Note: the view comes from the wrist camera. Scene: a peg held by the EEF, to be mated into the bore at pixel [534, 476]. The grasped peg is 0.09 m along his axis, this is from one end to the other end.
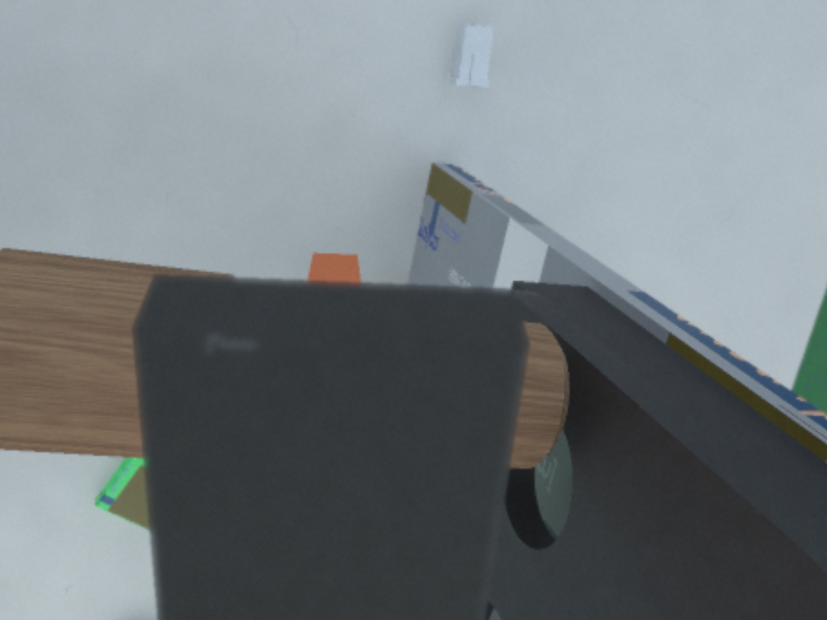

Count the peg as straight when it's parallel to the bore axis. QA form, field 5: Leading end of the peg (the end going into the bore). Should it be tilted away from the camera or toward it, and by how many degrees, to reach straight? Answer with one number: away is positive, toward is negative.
2°
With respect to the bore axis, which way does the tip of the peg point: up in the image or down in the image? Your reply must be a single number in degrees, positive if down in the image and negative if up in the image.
3
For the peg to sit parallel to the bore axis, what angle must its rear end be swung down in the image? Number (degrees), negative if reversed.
3
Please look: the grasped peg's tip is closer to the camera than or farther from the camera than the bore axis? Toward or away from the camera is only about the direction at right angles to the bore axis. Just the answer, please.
Closer
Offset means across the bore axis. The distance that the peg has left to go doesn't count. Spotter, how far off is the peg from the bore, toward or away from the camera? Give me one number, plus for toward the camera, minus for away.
+6 mm
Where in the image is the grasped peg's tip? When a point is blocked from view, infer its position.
(539, 396)
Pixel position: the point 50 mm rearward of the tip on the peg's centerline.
(256, 371)
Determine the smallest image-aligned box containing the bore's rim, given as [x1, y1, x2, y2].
[502, 404, 572, 549]
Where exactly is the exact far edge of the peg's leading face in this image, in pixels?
(512, 398)
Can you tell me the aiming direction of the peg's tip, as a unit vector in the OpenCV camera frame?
[0.96, 0.09, 0.27]
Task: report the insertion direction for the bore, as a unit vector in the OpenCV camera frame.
[0.95, 0.05, 0.31]
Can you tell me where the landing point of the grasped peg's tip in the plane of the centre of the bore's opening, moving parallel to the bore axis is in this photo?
(551, 397)
